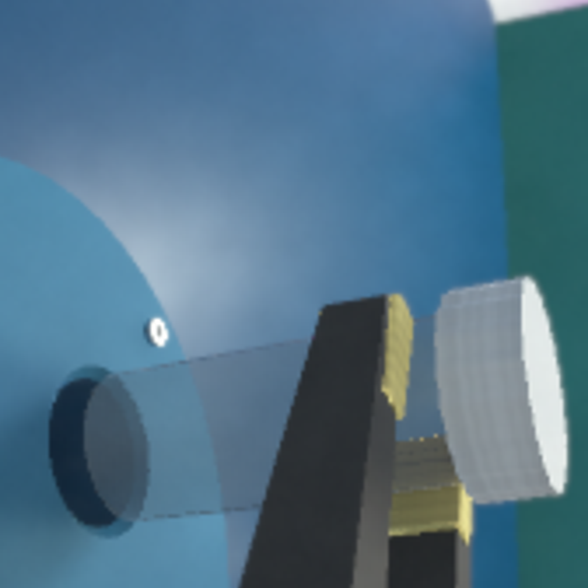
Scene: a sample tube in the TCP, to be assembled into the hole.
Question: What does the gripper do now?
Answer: It's lined up and straight, so slide it straight in.
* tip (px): (123, 447)
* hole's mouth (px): (102, 451)
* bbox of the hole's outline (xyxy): [56, 376, 143, 526]
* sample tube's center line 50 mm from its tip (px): (394, 407)
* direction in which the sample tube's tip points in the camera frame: [-0.95, 0.14, 0.27]
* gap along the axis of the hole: 4.7 mm
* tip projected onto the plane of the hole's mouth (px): (102, 450)
